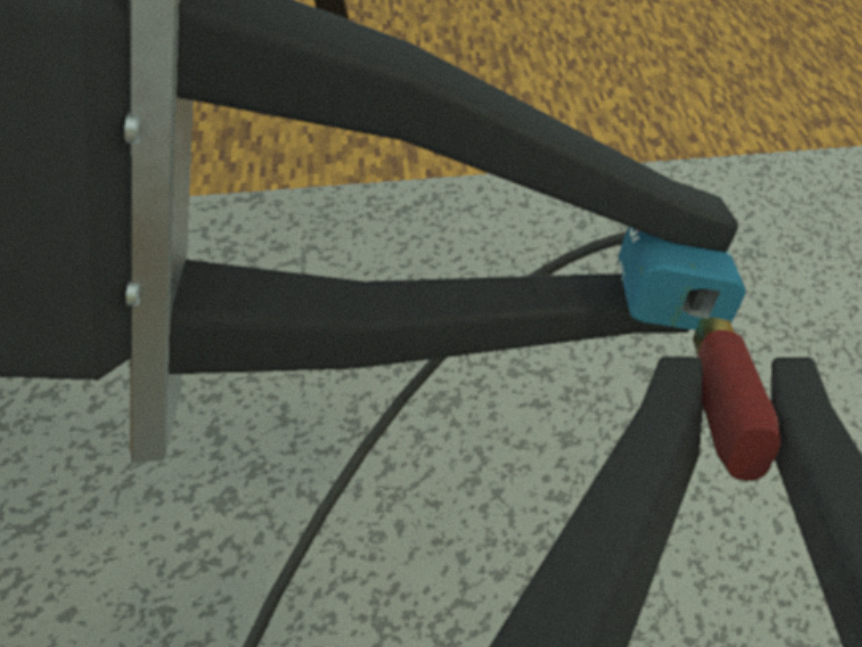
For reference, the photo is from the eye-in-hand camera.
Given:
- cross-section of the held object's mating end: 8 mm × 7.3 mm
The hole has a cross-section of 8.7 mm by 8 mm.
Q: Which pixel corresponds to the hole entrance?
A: [700, 302]

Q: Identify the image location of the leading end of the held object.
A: [710, 331]

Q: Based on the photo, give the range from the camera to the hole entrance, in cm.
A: 18.2 cm

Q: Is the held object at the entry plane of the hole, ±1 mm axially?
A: no

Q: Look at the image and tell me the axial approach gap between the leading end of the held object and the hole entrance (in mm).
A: 11.2

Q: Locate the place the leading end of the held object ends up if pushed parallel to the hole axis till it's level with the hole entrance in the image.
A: [700, 303]

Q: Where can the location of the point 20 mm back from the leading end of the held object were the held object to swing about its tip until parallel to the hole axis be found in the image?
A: [730, 389]

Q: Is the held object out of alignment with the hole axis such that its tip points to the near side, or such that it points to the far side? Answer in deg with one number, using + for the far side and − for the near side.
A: +12.5

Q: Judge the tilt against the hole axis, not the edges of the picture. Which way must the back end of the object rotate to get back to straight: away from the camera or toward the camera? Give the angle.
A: Away from the camera, 12.5°

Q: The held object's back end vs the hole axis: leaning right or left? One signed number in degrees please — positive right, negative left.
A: -0.1

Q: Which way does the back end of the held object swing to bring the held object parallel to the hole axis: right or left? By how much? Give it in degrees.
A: 0.1° right

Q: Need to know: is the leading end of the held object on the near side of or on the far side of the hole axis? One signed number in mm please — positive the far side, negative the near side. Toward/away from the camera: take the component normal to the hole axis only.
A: +0.3

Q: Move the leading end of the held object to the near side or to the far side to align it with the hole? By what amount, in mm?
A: 0.3 mm to the near side

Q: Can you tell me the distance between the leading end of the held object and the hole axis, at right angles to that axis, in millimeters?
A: 0.3
